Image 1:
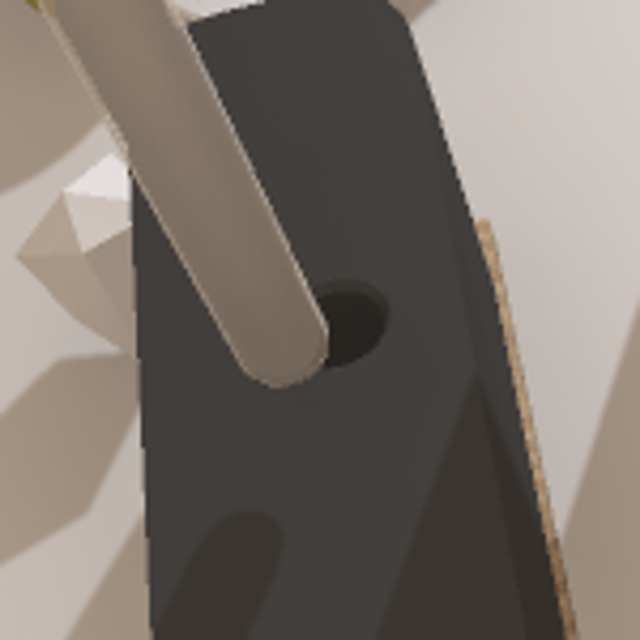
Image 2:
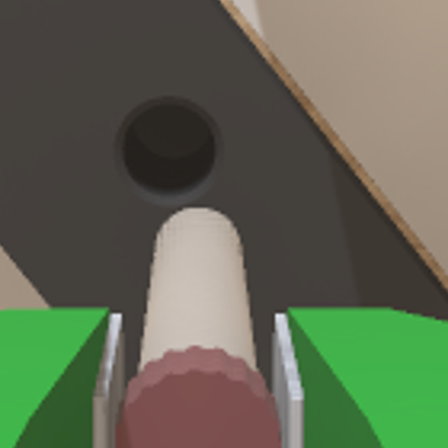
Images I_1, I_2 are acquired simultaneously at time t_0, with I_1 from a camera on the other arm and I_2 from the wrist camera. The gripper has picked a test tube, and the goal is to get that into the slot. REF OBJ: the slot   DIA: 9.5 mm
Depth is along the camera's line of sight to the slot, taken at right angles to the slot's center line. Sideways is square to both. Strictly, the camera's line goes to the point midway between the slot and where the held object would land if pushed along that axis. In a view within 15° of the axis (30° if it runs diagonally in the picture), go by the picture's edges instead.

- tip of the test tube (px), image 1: [287, 352]
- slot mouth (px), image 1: [334, 323]
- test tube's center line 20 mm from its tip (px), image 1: [207, 196]
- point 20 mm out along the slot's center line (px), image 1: [265, 176]
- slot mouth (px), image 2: [169, 151]
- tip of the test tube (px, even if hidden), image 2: [198, 248]
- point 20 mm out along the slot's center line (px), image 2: [165, 178]
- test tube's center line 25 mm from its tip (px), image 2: [198, 299]
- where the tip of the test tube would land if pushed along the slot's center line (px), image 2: [198, 236]
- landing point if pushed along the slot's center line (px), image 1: [311, 400]
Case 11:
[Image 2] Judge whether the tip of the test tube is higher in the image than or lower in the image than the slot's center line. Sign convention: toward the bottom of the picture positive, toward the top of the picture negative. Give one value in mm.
9
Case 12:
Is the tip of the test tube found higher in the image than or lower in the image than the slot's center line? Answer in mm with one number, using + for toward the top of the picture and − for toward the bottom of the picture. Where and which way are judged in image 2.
-9
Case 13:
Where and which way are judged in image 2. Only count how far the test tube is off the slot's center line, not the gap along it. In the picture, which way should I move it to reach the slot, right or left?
left
